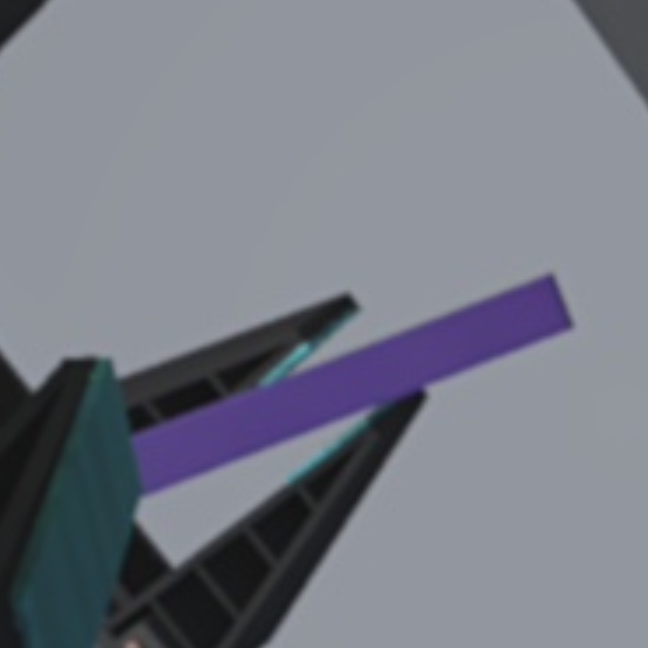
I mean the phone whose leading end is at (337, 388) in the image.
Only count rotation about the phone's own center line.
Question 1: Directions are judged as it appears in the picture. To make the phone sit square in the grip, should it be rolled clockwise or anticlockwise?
Anticlockwise

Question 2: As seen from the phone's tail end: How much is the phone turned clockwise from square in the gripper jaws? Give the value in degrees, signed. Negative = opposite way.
-16

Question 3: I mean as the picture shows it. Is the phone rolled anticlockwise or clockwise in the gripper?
Clockwise

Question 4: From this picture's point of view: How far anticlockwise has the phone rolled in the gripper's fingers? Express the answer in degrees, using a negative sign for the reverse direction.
-16
